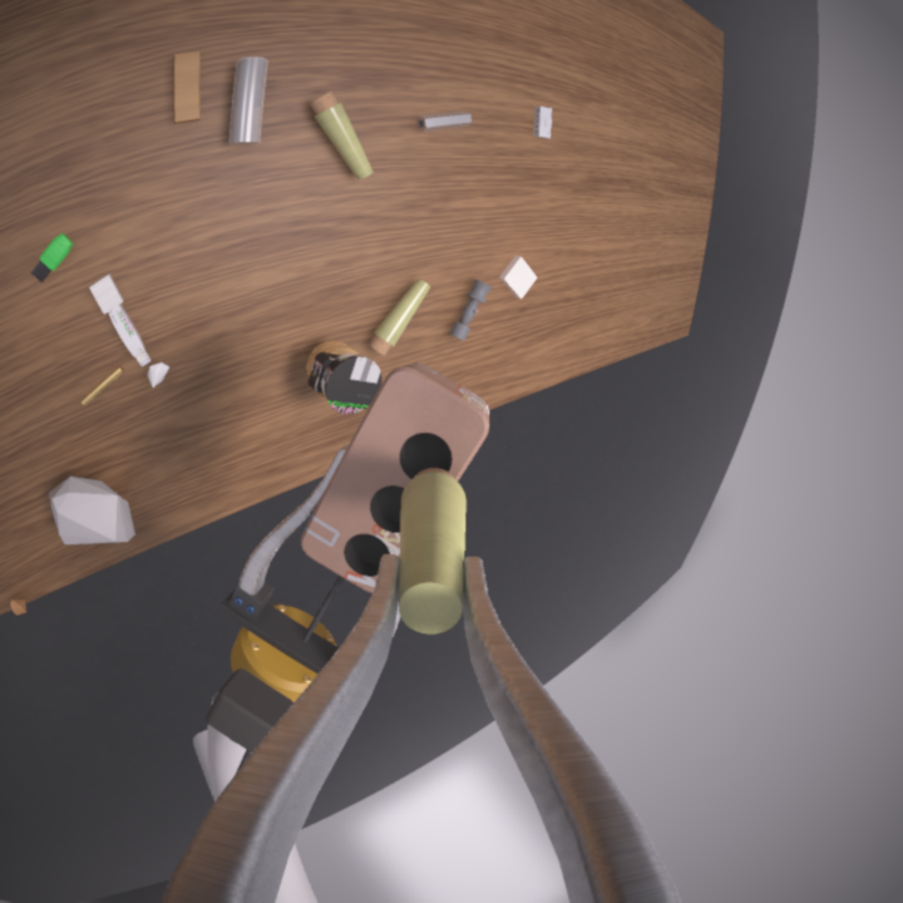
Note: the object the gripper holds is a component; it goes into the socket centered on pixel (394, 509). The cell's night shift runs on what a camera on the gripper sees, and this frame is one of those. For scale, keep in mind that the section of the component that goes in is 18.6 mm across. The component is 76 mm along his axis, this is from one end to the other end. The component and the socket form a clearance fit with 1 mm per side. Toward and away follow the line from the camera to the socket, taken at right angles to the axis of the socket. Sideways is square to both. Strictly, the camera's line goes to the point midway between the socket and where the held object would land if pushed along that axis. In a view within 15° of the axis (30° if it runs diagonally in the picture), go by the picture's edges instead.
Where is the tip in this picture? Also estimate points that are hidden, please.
(433, 491)
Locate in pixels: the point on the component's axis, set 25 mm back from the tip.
(433, 518)
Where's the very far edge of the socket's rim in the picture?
(385, 530)
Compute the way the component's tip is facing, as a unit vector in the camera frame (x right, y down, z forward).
[-0.01, -0.28, 0.96]
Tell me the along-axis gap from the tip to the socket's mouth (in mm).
8
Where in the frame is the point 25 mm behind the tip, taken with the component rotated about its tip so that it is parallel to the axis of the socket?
(424, 516)
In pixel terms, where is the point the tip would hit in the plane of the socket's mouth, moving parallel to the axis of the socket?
(436, 484)
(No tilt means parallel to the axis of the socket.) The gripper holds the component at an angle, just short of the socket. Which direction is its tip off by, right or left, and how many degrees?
Left, 6 degrees
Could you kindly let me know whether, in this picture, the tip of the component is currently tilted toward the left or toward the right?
The tip is tilted toward the left.
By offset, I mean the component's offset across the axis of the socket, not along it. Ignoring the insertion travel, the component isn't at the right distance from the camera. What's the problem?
It's too close to the camera.
